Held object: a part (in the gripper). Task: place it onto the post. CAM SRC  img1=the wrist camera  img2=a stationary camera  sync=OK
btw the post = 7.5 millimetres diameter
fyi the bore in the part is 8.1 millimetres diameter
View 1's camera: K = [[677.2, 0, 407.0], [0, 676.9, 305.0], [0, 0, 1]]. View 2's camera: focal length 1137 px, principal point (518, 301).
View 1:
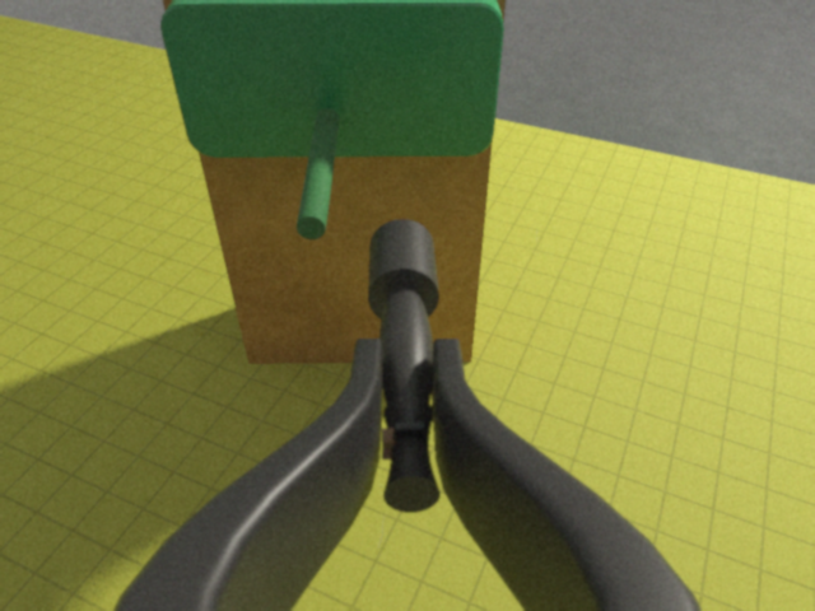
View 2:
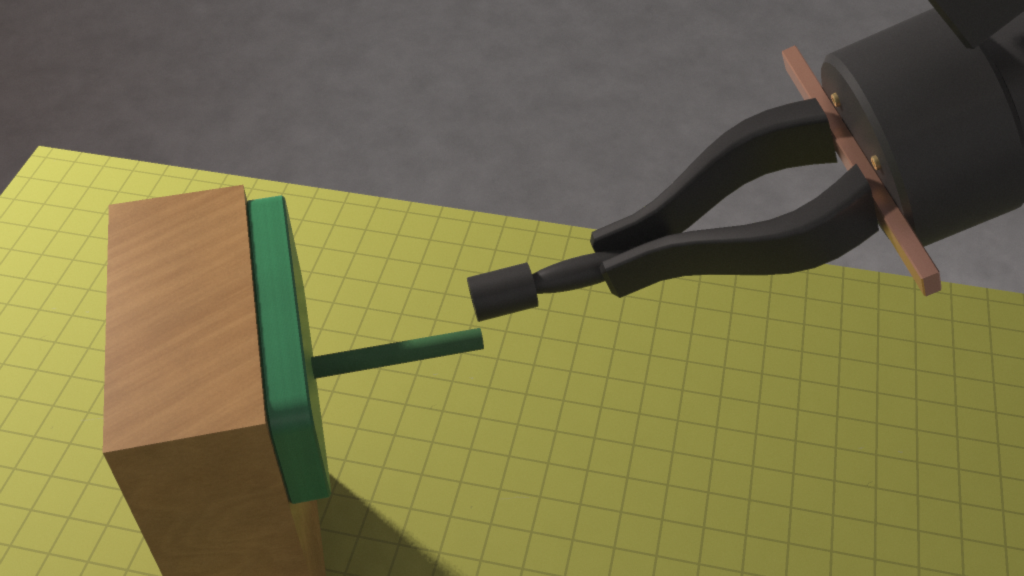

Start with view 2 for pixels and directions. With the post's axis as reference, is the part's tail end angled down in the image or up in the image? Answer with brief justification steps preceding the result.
Leading end at (472, 299)
30 mm back along its center line: (552, 279)
If it were straight, that would be at (553, 286)
The difference has a component of 6.8 px up in the image
At about 2.77 px/mm, that's 6.8 / 2.77 = 2.5 mm
Its tail end leans asin(2.5 / 30) = 5° that way, so its leading end points down in the image
Answer: Up
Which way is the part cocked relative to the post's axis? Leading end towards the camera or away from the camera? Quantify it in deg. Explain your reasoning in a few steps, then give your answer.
Leading end at (472, 299)
30 mm back along its center line: (552, 279)
If it were straight, that would be at (553, 286)
The difference has a component of 1.0 px towards the camera
At about 0.49 px/mm, that's 1.0 / 0.49 = 2.0 mm
Its tail end leans asin(2.0 / 30) = 4° that way, so its leading end points away from the camera
Answer: 4° away
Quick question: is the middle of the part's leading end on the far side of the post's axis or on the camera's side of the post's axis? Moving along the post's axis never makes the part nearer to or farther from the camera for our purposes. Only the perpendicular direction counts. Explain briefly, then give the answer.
View 2: leading end at (472, 299), post at (481, 338)
View 1: leading end at (401, 246), post at (310, 228)
Let g be the gap along the axis, d the offset away from view 2's camera, and s the offset downward in view 2
s ≈ -13.9 mm
In view 2 it looks -1.0 mm out along the axis: 0.99 g - 0.11 d = -1.0
In view 1 it looks 23.5 mm across the axis (right is positive): 0.8 d - 0.6 s = 23.5
Solving: g = 1.1 mm, d = 19.0 mm
Answer: Far side
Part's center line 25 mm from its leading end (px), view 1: (403, 304)
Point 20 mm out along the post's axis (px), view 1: (302, 279)
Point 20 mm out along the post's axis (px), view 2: (538, 328)
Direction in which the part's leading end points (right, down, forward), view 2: [-0.97, 0.25, -0.08]
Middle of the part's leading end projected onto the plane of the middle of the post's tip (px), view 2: (469, 300)
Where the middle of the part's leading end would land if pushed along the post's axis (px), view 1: (401, 244)
